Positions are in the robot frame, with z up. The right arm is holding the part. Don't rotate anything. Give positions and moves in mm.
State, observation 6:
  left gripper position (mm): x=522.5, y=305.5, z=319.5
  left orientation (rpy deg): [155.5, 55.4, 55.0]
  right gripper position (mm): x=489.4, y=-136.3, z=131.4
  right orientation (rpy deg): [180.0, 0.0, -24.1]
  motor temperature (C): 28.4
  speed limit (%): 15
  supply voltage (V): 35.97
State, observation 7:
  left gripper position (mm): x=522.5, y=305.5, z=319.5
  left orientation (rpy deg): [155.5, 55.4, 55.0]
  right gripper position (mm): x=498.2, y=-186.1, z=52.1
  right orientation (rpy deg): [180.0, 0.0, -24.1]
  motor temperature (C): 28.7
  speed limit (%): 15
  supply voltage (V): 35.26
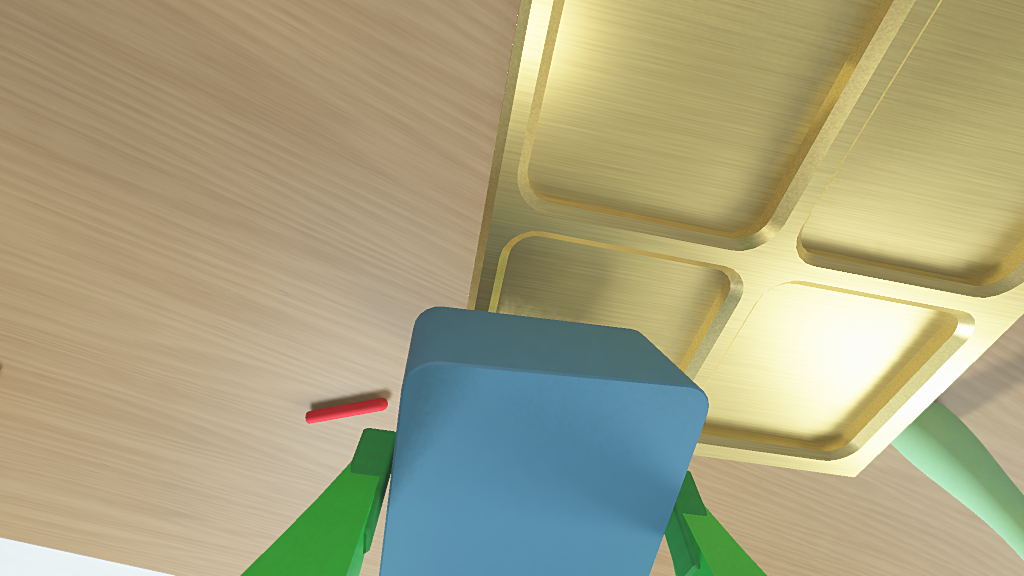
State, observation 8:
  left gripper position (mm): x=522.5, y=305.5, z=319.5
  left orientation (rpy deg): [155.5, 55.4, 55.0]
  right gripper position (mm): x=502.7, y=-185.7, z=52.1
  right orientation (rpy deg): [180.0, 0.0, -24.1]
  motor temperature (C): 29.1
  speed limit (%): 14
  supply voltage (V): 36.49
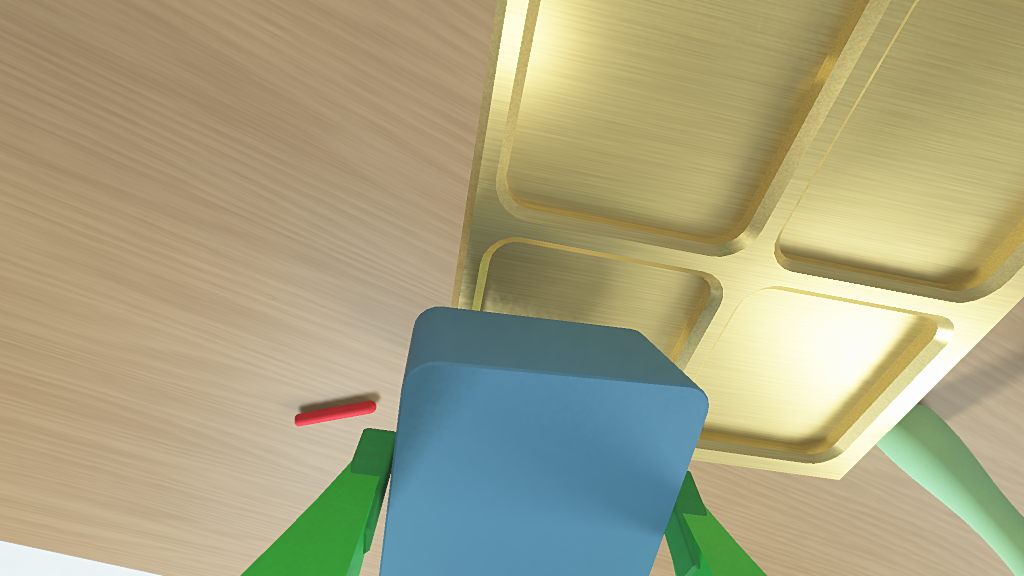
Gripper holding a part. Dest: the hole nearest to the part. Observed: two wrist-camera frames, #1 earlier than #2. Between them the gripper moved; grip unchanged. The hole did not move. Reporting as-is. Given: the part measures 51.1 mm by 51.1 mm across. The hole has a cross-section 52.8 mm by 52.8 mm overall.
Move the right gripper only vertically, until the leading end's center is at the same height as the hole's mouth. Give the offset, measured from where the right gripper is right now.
x=0.0, y=0.0, z=-16.7
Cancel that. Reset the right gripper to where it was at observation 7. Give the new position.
x=498.2, y=-186.1, z=52.1
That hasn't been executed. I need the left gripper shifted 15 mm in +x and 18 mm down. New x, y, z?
x=537.5, y=305.5, z=301.5
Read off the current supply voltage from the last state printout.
36.49 V
